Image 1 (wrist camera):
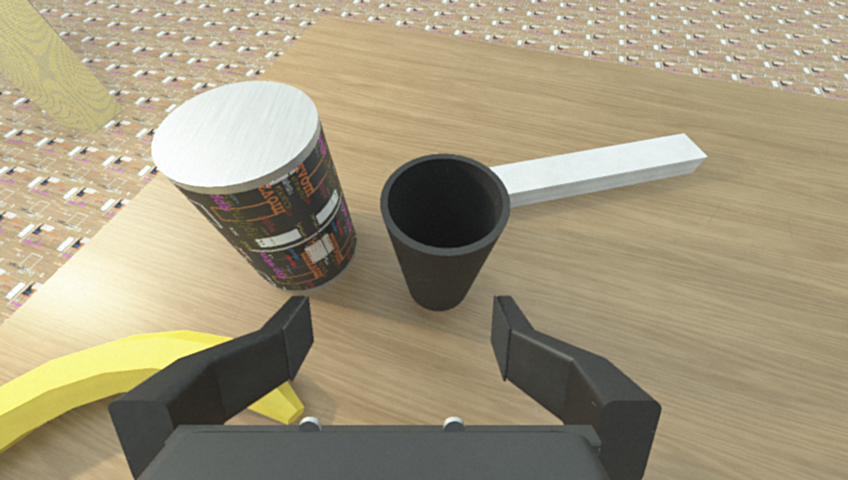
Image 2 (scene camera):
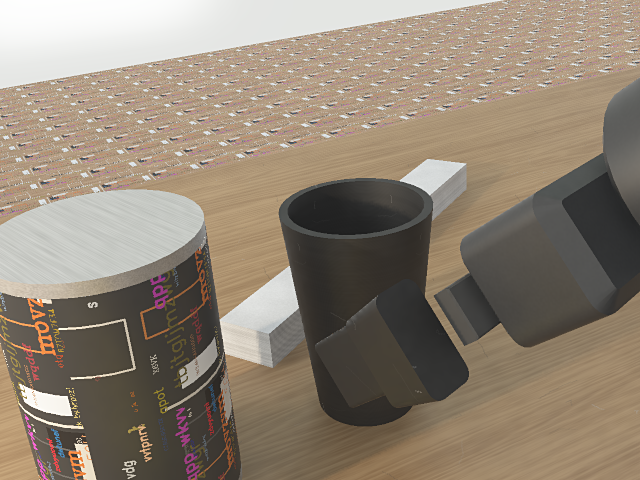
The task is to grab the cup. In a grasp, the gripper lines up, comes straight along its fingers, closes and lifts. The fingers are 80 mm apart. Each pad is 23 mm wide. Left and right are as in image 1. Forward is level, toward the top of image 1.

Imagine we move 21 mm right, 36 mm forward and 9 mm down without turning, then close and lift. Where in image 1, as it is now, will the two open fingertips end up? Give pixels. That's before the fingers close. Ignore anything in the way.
(368, 258) and (520, 257)

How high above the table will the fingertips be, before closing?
60 mm

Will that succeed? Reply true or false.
true

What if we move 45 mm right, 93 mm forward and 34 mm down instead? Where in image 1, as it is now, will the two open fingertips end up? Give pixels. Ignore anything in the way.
(417, 203) and (533, 203)

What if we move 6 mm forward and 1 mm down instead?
(315, 306) and (489, 306)

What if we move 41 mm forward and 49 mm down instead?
(345, 282) and (471, 281)

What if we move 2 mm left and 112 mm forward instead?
(341, 145) and (468, 144)

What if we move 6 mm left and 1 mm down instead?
(300, 320) and (478, 319)

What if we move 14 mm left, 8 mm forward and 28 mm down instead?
(303, 321) and (454, 321)

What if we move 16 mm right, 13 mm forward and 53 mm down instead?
(368, 326) and (501, 326)
